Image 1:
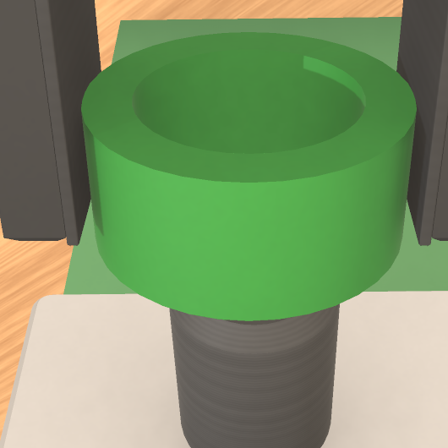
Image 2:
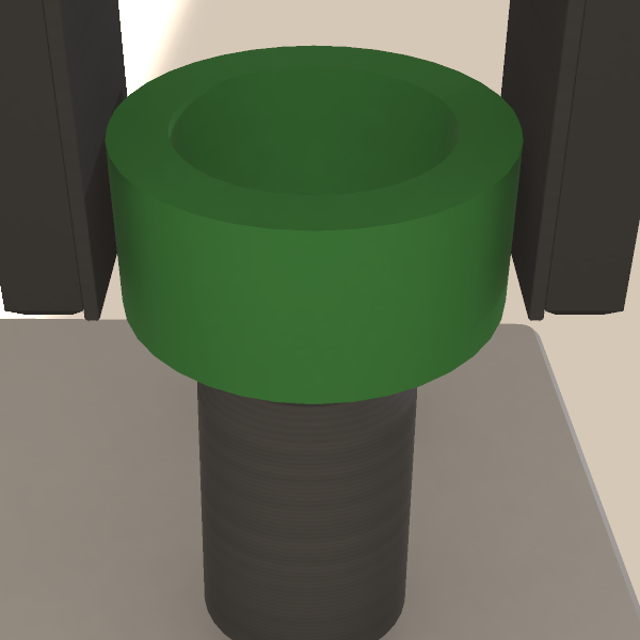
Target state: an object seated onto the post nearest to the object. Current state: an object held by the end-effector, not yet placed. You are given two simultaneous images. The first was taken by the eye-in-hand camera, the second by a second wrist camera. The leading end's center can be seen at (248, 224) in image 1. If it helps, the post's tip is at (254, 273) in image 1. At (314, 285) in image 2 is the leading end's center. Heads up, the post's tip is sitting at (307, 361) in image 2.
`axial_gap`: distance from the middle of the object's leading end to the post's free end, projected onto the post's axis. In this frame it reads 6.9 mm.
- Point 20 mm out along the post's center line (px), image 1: (251, 115)

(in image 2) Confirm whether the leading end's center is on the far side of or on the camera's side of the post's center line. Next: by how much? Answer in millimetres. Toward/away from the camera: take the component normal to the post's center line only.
0.0 mm
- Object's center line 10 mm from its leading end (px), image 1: (248, 135)

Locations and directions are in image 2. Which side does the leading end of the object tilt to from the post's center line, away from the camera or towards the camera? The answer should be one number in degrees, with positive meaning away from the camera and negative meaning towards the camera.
8

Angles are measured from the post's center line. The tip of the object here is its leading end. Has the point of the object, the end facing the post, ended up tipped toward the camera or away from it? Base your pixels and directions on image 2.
Away from it
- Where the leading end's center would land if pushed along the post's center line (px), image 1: (249, 273)
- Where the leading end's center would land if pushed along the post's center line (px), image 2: (313, 361)
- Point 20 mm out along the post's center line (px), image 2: (310, 126)

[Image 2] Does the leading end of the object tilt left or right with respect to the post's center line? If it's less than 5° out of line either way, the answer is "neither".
neither

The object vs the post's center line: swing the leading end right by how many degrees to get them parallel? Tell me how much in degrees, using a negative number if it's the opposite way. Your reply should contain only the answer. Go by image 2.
-1
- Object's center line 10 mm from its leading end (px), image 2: (314, 173)

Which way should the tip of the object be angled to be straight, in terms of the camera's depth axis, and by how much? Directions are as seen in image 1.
Away from the camera, 8°
